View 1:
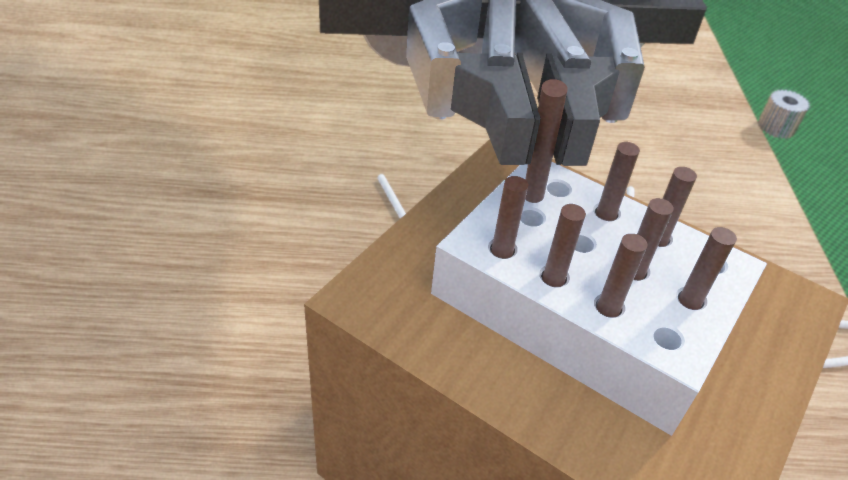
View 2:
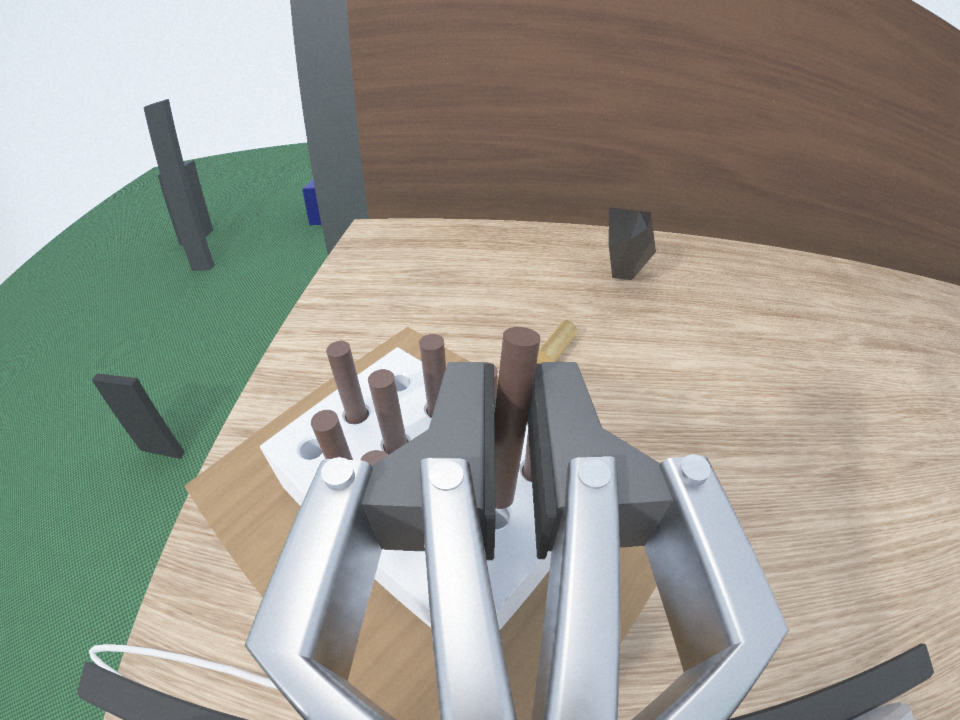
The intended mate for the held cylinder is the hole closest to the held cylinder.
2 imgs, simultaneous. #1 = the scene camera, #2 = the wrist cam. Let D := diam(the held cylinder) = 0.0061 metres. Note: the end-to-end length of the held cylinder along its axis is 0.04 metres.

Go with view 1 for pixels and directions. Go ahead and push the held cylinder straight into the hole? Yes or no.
No. Swing the held cylinder's back end 9.5 degrees further from the camera, pivoting on its tip. Move the held cylinder 1.0 mm to the right. Then slide it straight in.
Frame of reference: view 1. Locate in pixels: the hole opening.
(531, 216)
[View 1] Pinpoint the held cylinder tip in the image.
(533, 194)
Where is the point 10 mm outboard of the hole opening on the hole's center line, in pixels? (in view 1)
(538, 190)
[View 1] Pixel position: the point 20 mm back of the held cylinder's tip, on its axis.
(543, 146)
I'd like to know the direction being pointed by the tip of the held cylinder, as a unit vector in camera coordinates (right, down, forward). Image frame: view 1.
[0.00, 0.58, 0.82]
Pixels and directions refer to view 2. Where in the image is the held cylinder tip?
(499, 497)
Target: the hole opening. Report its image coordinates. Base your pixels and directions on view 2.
(494, 514)
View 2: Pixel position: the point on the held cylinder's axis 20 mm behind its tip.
(509, 429)
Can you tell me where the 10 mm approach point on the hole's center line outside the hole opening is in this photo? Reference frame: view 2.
(495, 492)
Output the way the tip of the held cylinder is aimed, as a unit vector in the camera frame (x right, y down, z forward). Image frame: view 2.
[-0.07, 0.83, 0.55]
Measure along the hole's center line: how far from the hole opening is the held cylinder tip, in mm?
8.3 mm
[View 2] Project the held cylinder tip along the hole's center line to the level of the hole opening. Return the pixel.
(498, 516)
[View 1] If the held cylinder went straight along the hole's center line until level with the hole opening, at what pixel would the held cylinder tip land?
(528, 215)
